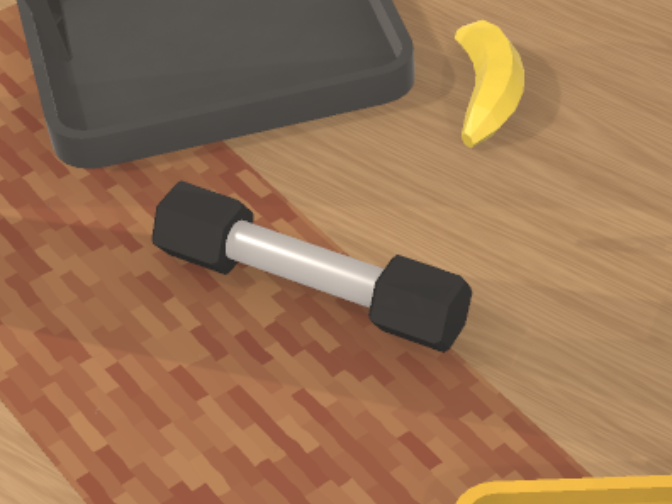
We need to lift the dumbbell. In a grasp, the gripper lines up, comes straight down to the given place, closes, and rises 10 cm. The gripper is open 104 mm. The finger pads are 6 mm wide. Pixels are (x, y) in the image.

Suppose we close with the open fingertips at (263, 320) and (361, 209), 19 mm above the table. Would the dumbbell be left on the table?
No.
